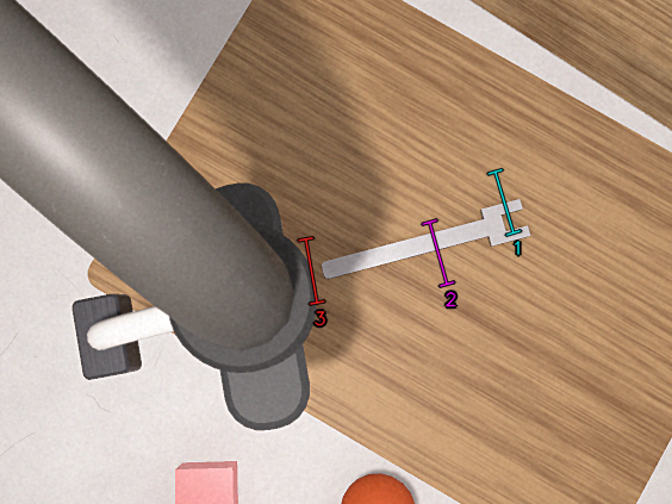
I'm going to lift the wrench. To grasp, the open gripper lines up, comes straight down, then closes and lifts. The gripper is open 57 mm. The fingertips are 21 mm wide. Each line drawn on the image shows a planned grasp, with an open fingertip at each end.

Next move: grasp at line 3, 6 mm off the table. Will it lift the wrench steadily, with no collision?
No.
